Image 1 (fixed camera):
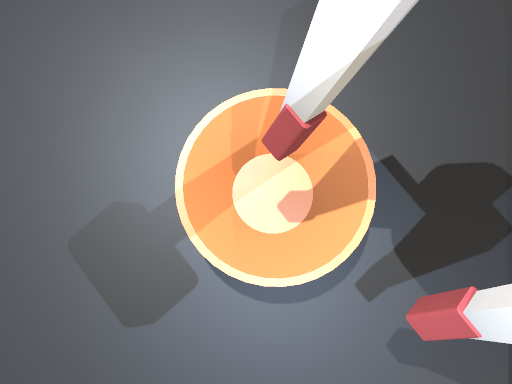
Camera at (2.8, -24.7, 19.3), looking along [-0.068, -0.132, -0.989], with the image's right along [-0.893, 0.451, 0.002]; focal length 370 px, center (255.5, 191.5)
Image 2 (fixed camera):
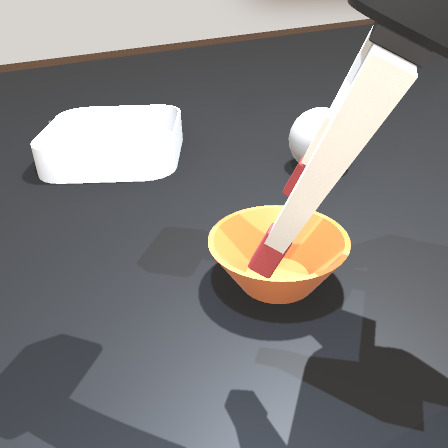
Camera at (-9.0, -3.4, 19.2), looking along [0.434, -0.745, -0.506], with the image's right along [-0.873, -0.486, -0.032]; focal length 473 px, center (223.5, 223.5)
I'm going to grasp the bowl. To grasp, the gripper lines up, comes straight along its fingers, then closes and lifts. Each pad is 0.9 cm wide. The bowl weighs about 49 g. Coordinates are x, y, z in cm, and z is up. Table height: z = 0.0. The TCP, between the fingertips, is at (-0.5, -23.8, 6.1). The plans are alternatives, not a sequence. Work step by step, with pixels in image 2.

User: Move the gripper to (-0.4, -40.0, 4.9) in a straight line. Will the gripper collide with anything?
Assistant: Path of the gripper's tip: (278, 226) to (357, 146)
Height above the table: 6.1 cm to 4.9 cm
Nothing is in the way.
Answer: No

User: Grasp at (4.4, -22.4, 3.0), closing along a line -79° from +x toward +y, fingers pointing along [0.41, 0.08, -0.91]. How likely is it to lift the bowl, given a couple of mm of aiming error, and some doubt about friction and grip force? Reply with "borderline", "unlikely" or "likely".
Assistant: Open fingertips: (168, 297) and (210, 233)
Their height above the table: 3.0 cm
Way in: a finger hits the bowl at (222, 223).
Answer: unlikely

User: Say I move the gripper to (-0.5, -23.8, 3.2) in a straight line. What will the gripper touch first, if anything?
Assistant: Path of the gripper's tip: (278, 226) to (276, 270)
Height above the table: 6.1 cm to 3.2 cm
Nothing is in the way.
Answer: Nothing
